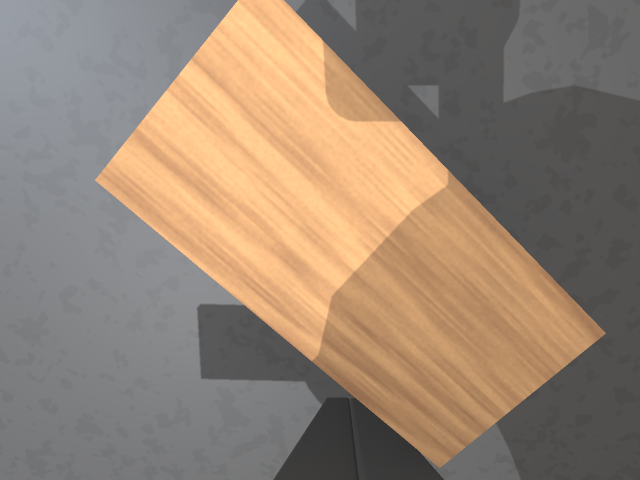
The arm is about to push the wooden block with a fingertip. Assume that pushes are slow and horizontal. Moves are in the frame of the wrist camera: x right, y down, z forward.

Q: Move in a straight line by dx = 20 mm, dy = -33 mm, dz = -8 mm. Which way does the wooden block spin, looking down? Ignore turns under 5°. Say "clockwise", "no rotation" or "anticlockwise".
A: anticlockwise

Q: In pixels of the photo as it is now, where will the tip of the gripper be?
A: [432, 293]

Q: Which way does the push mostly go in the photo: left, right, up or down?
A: up

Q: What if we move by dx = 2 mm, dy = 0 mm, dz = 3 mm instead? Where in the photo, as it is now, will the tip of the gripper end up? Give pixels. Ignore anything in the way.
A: [353, 405]

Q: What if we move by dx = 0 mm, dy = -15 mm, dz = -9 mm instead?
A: [351, 365]

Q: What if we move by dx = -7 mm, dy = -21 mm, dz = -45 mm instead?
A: [323, 399]

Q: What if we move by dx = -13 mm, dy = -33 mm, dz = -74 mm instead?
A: [255, 407]
